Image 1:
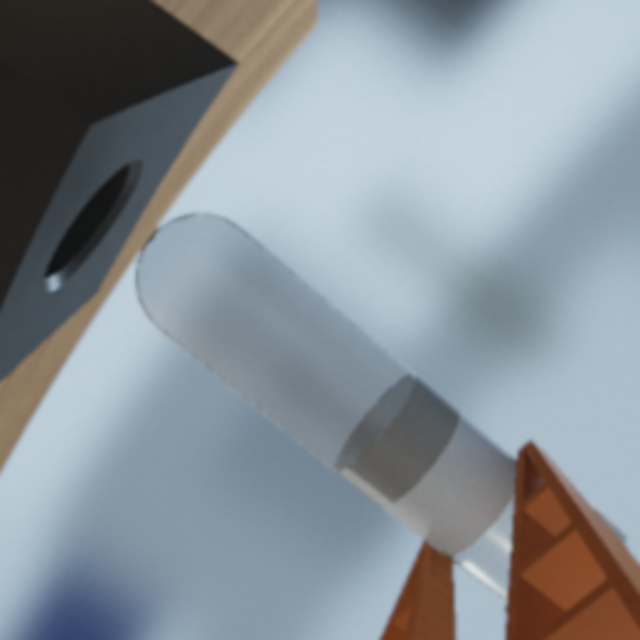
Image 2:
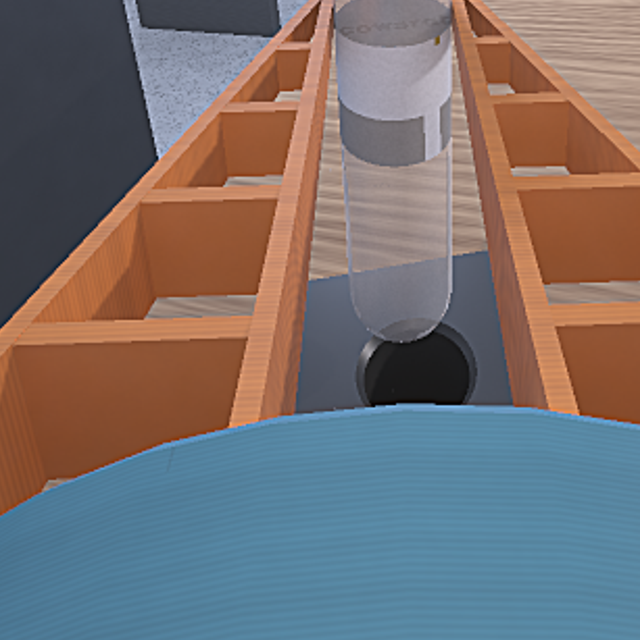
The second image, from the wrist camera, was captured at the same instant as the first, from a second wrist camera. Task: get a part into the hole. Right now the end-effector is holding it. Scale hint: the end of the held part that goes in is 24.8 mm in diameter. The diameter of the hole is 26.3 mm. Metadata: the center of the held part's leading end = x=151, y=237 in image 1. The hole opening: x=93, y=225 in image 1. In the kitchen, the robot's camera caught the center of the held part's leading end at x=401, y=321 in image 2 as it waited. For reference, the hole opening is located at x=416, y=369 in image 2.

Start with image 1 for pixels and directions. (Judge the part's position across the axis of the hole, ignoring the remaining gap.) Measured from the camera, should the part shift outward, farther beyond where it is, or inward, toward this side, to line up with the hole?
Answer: Inward

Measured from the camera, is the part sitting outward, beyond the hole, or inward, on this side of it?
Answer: Outward

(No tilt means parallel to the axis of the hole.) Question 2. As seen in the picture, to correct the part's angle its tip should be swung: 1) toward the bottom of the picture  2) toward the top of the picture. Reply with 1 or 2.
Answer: 1

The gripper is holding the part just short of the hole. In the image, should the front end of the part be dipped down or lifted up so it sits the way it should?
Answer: down

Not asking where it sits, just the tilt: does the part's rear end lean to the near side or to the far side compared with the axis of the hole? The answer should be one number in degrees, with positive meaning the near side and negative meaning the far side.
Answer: -1
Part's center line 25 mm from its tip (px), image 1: x=250, y=319
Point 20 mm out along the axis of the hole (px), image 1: x=175, y=287
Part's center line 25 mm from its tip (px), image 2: x=399, y=241
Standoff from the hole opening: 10.0 mm
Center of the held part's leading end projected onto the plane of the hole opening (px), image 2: x=404, y=351
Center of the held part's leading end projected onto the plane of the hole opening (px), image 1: x=111, y=207

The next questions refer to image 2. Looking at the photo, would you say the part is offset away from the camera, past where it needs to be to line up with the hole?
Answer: Yes
